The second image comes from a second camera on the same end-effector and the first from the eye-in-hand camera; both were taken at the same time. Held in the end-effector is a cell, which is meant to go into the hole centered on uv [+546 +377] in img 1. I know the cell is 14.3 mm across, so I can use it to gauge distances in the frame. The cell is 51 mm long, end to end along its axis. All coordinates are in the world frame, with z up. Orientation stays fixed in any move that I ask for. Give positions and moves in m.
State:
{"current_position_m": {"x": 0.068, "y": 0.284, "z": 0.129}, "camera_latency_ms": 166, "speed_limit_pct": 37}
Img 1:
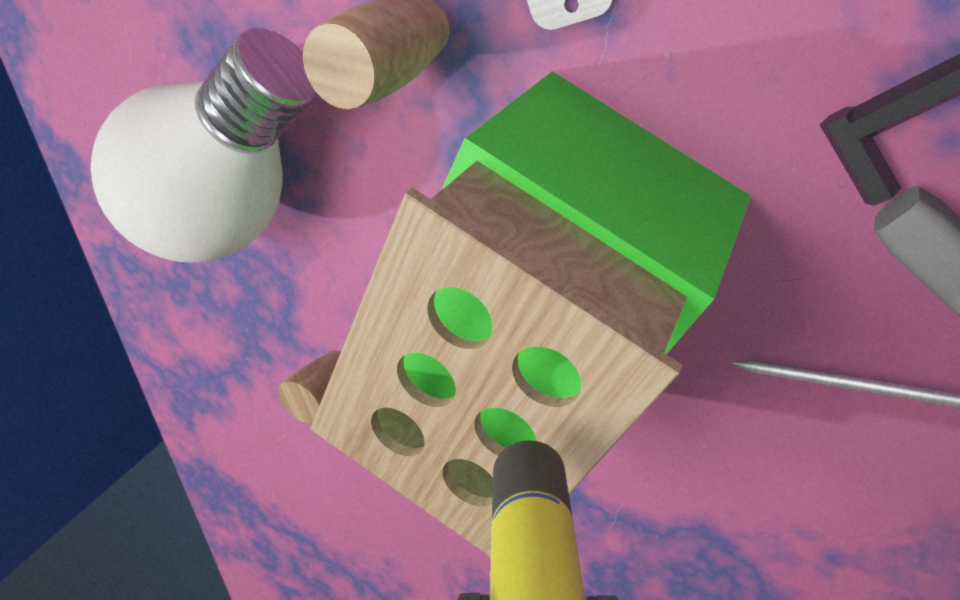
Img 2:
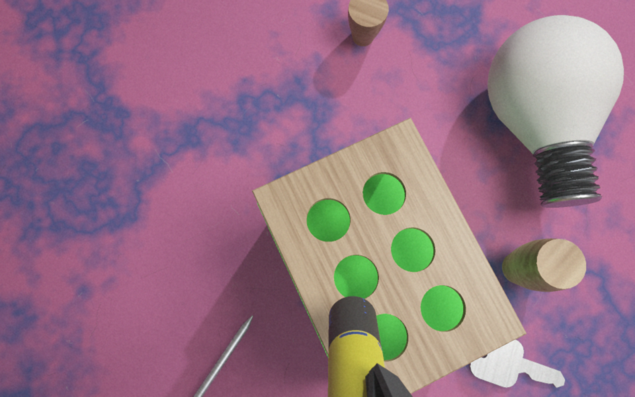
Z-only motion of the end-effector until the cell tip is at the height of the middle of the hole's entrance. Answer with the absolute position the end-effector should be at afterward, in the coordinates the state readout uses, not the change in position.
{"x": 0.068, "y": 0.284, "z": 0.116}
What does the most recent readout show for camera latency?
166 ms
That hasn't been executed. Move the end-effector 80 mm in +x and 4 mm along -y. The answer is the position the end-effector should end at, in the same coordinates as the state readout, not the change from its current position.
{"x": 0.148, "y": 0.280, "z": 0.129}
